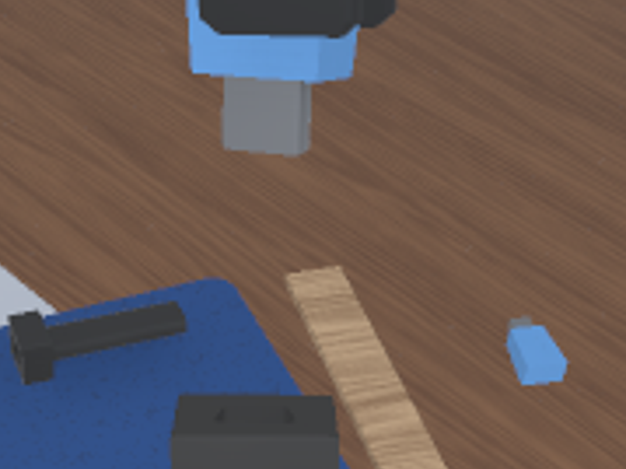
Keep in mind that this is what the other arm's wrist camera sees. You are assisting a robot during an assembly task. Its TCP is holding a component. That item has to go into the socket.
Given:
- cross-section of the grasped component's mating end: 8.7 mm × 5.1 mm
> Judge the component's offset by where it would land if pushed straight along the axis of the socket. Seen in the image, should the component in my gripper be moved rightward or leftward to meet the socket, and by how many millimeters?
Leftward, 1.2 mm
